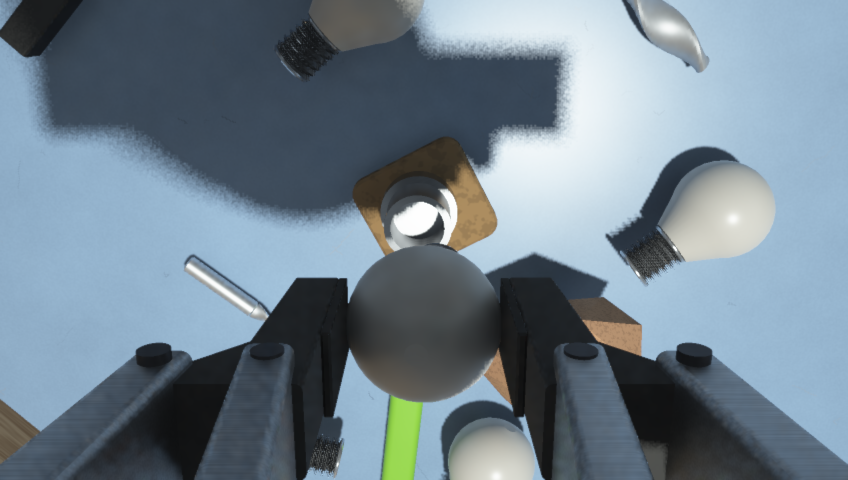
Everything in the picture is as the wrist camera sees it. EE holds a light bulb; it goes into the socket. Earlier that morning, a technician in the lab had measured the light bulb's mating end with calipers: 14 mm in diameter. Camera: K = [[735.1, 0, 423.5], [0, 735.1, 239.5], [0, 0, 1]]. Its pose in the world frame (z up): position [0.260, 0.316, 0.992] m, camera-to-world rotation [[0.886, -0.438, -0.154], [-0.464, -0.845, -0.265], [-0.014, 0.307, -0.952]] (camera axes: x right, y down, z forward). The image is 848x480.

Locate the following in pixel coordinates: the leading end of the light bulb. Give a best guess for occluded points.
[436, 271]
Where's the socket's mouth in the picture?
[417, 228]
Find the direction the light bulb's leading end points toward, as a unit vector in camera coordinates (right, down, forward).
[0.09, -0.27, 0.96]
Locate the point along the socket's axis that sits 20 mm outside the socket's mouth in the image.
[415, 251]
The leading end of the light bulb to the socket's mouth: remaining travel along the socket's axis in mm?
41.7 mm
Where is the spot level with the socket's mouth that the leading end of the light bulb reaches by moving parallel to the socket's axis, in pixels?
[436, 219]
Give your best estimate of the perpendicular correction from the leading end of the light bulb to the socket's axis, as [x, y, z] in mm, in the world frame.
[-5.8, 0.1, 0.0]
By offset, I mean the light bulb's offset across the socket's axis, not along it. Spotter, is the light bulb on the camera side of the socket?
Yes
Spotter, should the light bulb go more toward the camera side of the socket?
No
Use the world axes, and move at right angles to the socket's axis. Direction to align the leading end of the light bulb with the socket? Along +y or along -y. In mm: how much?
+y, 0.1 mm
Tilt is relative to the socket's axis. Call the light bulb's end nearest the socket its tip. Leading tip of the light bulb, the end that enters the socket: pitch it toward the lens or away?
Toward the lens
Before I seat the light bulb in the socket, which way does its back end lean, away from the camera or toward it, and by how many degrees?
Toward the camera, by 2 degrees.
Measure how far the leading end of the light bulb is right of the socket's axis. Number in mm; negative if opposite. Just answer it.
5.1
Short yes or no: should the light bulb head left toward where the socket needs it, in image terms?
Yes
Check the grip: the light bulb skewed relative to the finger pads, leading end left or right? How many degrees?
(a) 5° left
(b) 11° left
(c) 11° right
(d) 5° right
d
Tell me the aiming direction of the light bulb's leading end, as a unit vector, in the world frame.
[0.05, -0.07, -1.00]
